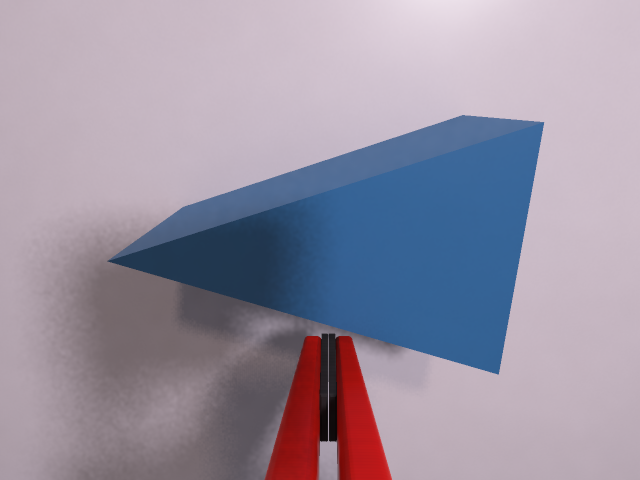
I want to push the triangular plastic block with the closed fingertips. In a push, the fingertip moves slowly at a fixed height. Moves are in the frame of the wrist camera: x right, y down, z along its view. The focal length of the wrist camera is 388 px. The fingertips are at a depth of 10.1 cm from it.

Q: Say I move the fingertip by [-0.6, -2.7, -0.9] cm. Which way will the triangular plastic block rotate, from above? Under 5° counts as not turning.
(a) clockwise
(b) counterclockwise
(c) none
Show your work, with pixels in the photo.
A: The push goes from [328, 353] to [305, 252].
In the photo, it goes mostly up.
The center of mass is at [368, 229]. Projected to the push's height, it's at [372, 241].
The push's line passes left of the center of mass.
Pushing up, left of the center of mass, turns it clockwise.
Answer: a

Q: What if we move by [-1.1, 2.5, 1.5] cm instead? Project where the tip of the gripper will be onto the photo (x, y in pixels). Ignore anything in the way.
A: [291, 423]

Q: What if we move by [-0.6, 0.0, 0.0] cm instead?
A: [304, 353]

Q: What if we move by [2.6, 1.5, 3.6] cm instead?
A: [400, 367]
